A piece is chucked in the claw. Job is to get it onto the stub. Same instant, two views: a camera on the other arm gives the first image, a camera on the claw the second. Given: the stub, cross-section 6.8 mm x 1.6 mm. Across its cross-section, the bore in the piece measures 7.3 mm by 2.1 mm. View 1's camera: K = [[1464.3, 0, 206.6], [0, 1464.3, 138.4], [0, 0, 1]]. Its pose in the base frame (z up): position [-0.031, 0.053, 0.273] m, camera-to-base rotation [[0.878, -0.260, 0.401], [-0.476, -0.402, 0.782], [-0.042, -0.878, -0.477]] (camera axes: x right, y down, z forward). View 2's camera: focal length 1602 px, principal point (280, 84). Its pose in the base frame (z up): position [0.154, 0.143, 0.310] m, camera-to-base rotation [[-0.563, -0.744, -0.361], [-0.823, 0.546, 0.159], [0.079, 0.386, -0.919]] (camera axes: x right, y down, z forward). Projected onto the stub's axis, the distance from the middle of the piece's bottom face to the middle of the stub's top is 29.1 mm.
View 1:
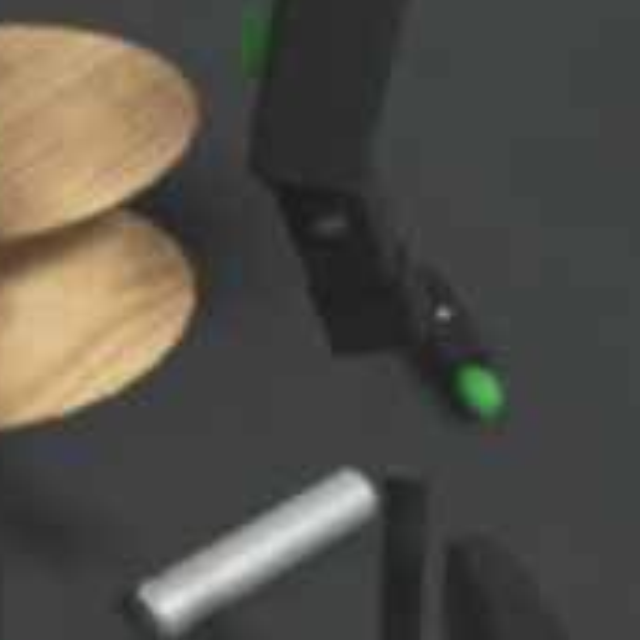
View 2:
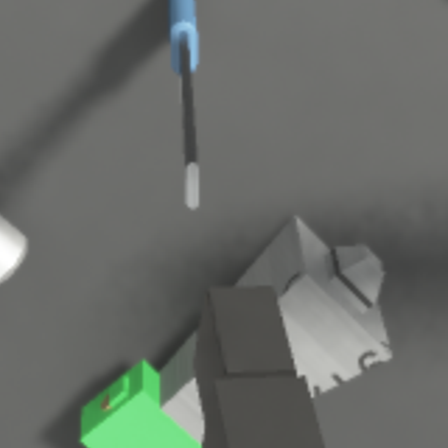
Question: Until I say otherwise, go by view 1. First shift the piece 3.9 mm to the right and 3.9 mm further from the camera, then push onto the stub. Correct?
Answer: No. Tilt the piece's rear end 15.4° to the right and 7.3° further from the camera, pivoting on its leading end. Turn it 6.0° anticlockwise, as seen from its rear end. Then make that move, and push it straight on.

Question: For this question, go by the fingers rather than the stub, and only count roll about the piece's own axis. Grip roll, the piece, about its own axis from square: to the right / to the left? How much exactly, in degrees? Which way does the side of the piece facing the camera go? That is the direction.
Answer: 9.2° left
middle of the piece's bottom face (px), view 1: (381, 333)
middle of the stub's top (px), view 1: (404, 473)
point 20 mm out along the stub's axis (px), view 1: (407, 369)
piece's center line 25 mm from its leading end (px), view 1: (333, 199)
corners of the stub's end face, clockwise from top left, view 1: (383, 469), (426, 471), (426, 478), (383, 476)
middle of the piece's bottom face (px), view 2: (232, 325)
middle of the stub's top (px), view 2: (192, 185)
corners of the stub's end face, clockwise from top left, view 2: (186, 163), (198, 163), (198, 208), (186, 208)
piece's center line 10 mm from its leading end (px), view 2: (247, 390)
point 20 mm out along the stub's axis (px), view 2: (197, 259)
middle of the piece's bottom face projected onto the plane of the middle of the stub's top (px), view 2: (221, 211)
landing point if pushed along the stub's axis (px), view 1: (378, 489)

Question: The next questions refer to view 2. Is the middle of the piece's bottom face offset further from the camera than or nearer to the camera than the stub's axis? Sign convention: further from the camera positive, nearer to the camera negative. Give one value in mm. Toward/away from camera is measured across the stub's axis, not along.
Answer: 4.2

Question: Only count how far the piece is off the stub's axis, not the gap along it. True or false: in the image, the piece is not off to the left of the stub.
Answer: True

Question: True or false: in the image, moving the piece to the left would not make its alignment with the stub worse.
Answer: True
